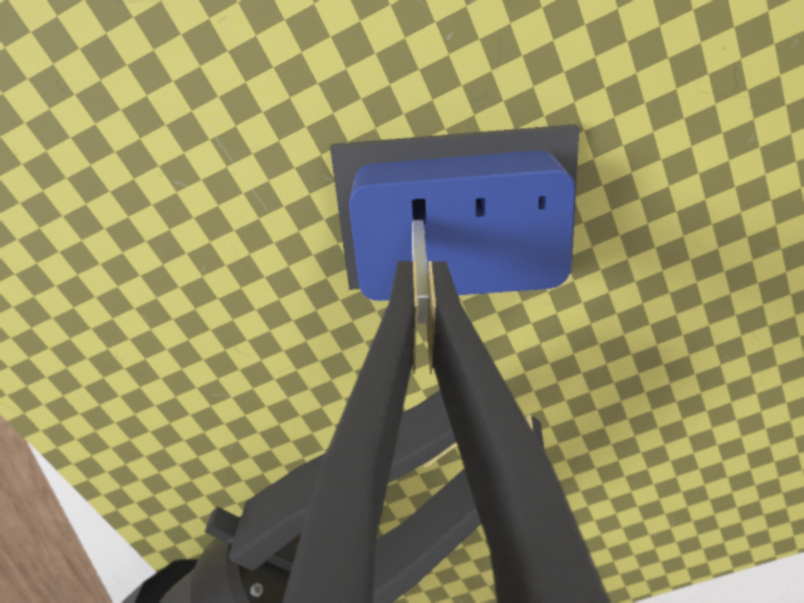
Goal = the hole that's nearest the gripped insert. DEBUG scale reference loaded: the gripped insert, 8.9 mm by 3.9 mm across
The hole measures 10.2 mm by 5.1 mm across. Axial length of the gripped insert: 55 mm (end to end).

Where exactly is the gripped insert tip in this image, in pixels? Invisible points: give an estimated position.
[417, 231]
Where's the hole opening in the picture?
[419, 212]
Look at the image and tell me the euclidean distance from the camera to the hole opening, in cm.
22.4 cm
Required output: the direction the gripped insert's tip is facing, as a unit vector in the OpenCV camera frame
[0.00, -0.50, 0.86]
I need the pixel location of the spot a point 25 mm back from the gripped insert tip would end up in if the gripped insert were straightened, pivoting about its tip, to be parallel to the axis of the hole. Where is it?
[419, 260]
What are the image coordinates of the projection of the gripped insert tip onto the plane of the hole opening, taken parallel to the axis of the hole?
[417, 228]
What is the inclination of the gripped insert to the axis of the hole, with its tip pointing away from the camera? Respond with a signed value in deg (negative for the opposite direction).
-2
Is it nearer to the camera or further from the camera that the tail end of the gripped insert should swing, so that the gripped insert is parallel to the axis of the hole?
Nearer
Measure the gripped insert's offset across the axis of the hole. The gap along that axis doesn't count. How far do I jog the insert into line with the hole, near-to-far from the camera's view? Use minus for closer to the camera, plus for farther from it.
-6.2 mm
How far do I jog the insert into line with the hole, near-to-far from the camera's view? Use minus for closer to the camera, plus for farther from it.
-6.2 mm
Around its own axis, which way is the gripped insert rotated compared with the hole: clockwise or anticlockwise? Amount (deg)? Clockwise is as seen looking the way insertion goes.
6° clockwise
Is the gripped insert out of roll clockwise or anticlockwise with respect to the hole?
Clockwise
